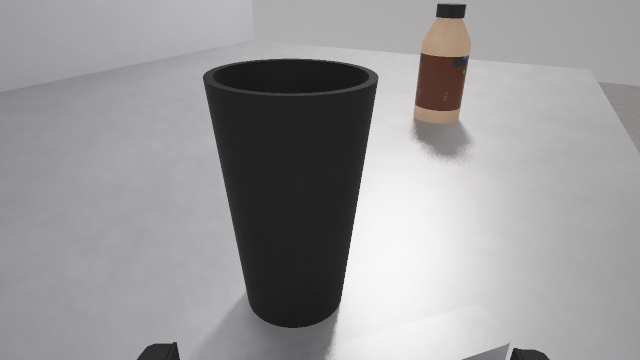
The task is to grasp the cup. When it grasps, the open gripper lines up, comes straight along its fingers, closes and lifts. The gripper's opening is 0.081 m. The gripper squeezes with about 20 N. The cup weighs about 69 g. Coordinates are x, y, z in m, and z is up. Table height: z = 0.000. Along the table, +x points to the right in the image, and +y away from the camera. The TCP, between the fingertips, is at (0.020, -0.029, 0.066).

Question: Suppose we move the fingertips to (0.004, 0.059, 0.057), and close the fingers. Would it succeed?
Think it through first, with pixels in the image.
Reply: Open fingertips: (207, 204) and (388, 207)
Their height above the table: 0.057 m
Way in: clear.
The fingers overlap it by 0.022 m from their tips.
Width at the pads: 0.055 m
Once gripped, the pads press on it about 20° from head-on.
Weight: about 69 g
Center of mass: (293, 199)
The pads can hold that.
Answer: Yes
